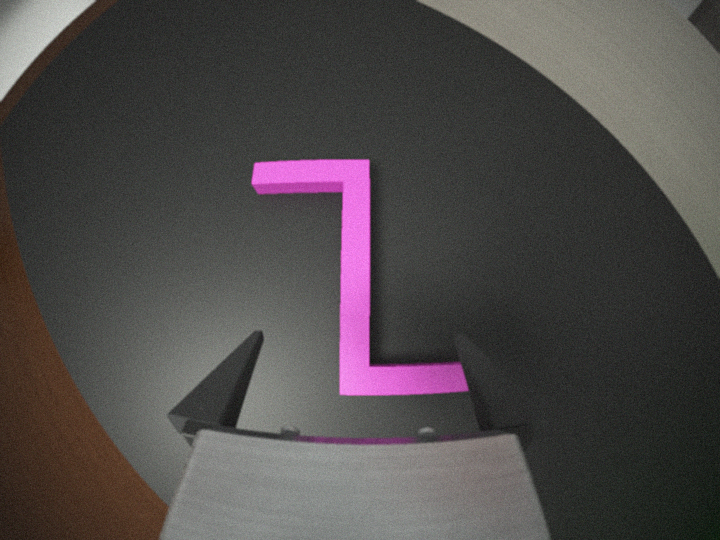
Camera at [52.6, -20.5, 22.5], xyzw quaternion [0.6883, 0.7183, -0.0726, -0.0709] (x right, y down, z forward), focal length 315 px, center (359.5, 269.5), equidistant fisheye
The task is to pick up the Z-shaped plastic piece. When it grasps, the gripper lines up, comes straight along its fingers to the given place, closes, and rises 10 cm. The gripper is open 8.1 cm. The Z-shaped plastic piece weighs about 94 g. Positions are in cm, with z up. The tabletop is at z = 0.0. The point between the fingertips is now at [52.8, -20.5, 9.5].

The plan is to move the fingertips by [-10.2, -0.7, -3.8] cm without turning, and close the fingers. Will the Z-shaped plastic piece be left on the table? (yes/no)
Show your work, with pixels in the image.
Open fingertips: [289, 165] and [420, 166]
Their height above the table: 5.7 cm
Way in: clear.
Between the pads: nothing. They close 5.8 cm to the side of it.
Answer: yes
